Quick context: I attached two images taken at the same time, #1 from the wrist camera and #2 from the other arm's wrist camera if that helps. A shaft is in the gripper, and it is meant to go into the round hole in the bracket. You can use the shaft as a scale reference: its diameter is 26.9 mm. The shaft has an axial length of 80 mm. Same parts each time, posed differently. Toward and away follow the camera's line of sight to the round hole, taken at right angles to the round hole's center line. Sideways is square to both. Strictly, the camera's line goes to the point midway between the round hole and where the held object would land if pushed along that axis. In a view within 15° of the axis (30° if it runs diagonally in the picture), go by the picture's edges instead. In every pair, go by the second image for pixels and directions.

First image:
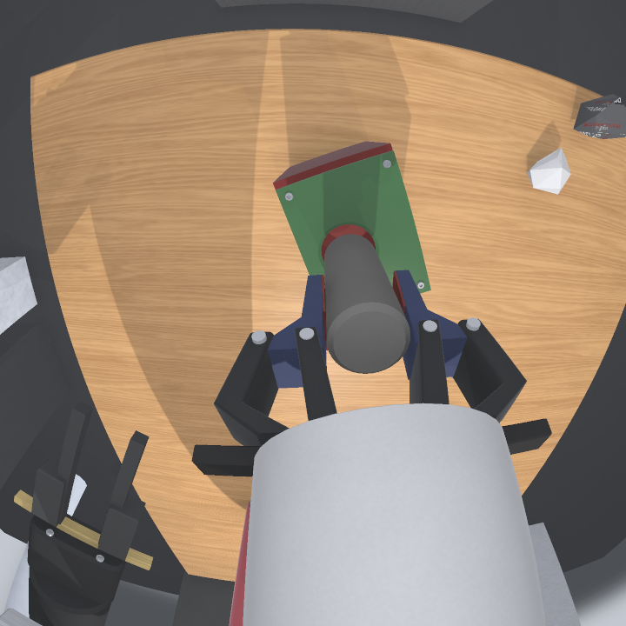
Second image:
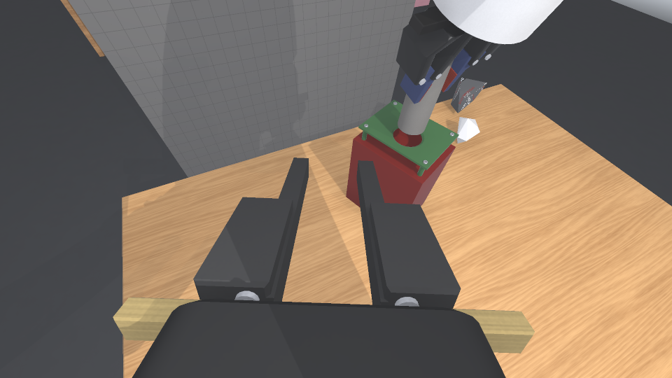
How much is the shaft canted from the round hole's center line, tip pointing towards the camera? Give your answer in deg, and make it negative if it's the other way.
0
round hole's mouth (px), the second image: [407, 135]
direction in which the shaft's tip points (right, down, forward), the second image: [-0.04, 0.59, 0.81]

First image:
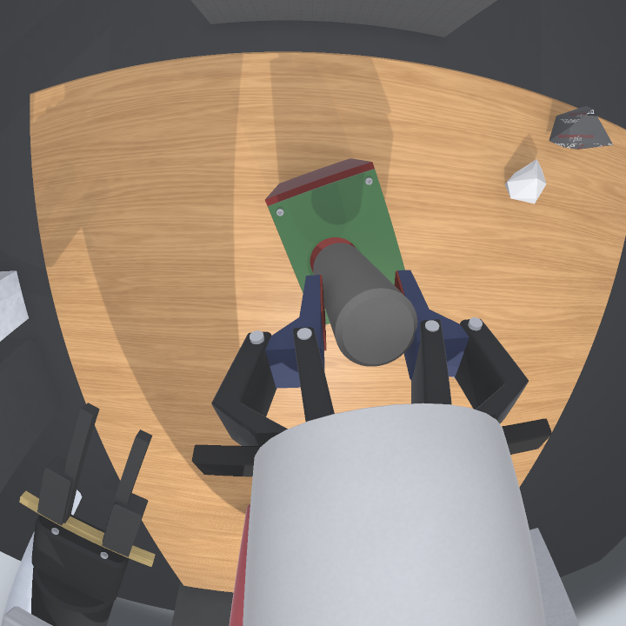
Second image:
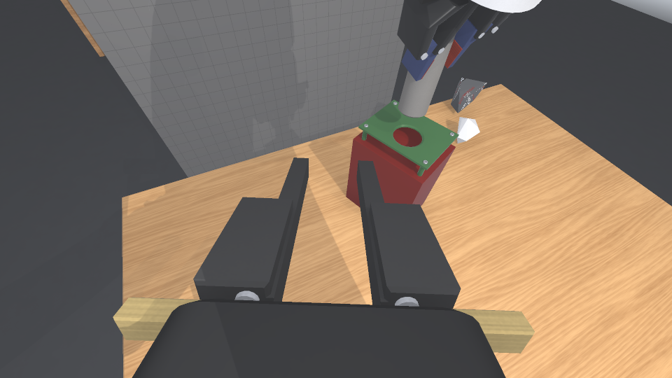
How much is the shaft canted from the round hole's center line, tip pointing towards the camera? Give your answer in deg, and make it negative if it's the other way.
6
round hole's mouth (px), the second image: [407, 135]
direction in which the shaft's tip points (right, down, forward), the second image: [-0.07, 0.67, 0.74]

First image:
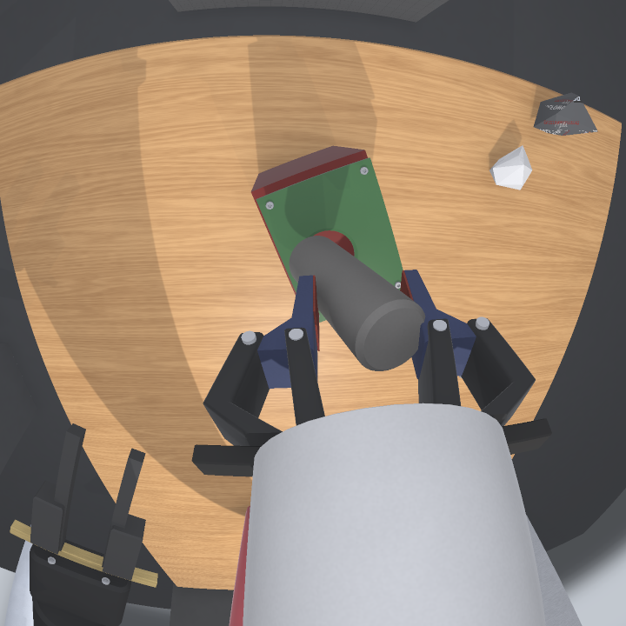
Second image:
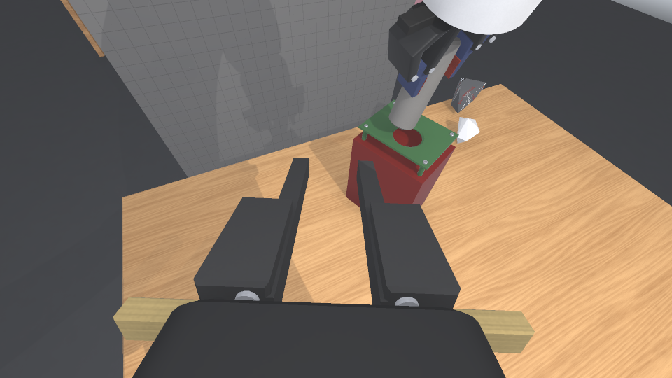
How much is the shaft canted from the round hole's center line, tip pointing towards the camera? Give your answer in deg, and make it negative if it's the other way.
10
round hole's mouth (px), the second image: [407, 135]
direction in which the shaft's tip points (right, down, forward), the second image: [-0.24, 0.65, 0.72]

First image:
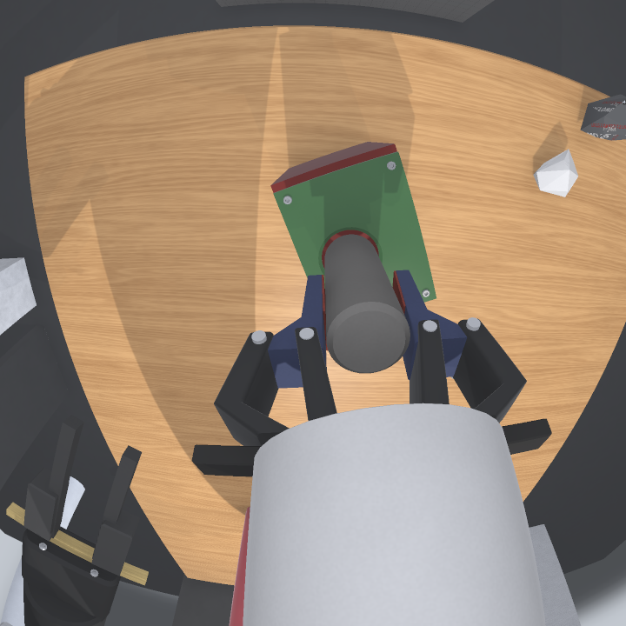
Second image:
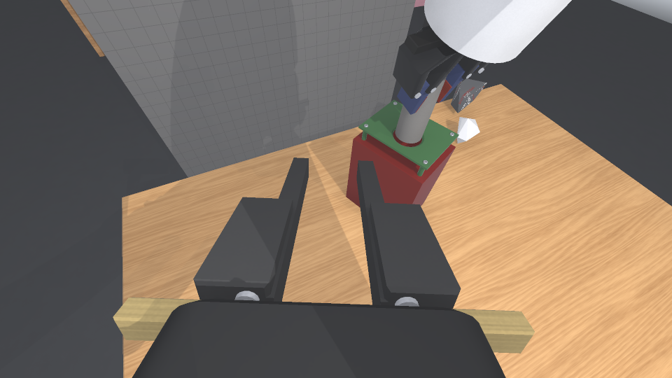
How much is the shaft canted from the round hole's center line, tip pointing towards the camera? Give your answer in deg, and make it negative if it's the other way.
0
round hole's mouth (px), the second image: [407, 135]
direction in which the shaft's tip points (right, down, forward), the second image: [-0.04, 0.59, 0.81]

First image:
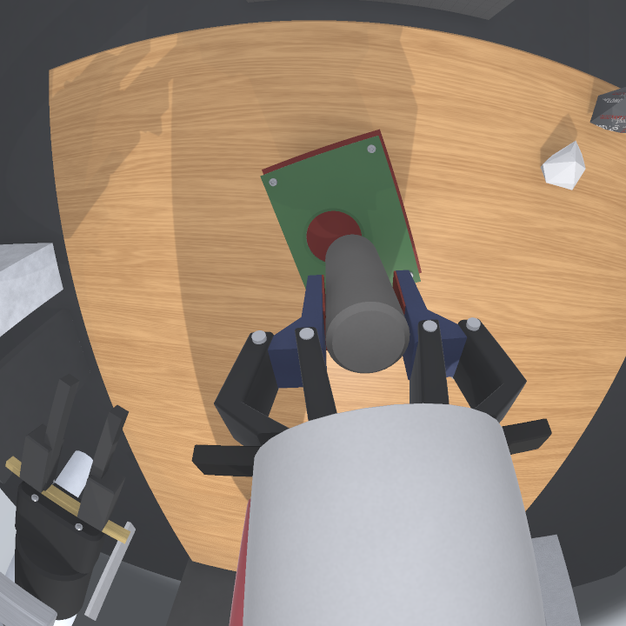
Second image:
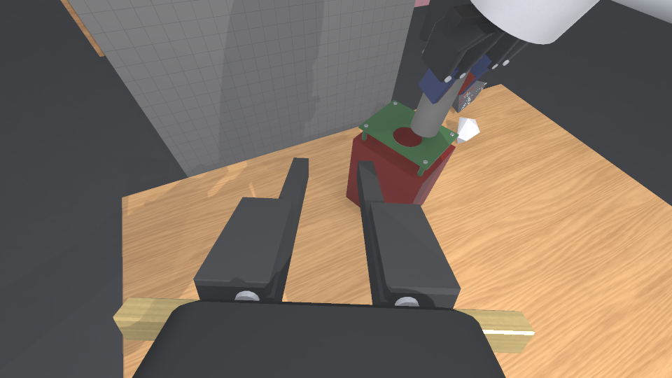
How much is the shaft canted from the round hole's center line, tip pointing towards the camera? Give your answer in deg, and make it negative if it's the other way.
4
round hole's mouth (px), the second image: [407, 135]
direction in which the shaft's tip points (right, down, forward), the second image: [-0.11, 0.62, 0.77]

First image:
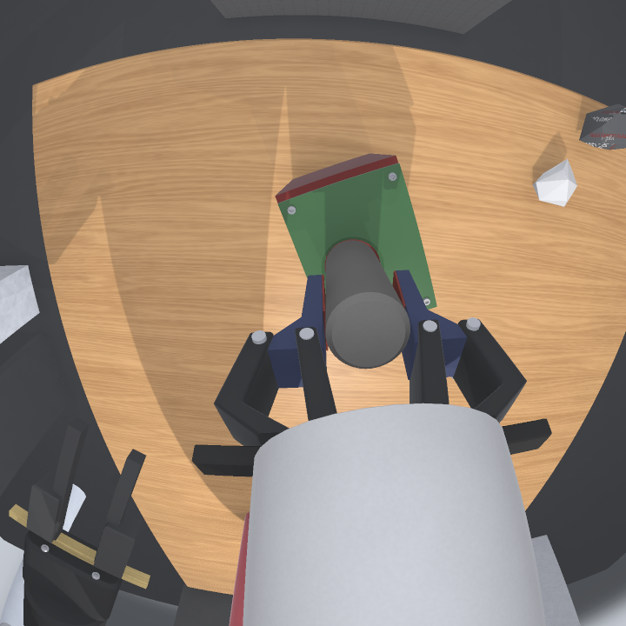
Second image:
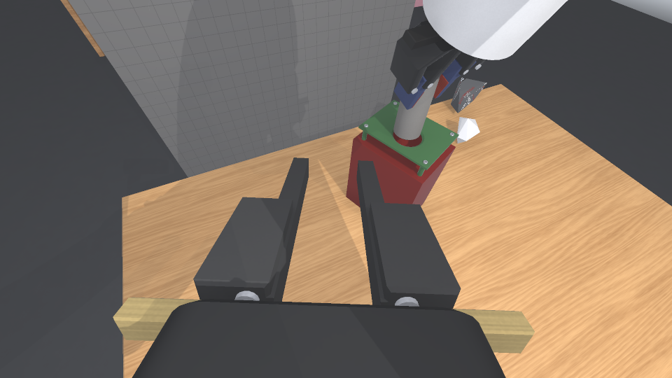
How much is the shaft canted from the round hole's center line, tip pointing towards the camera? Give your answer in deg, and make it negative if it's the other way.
2
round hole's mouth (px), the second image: [407, 135]
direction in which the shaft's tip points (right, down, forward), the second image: [-0.01, 0.62, 0.78]
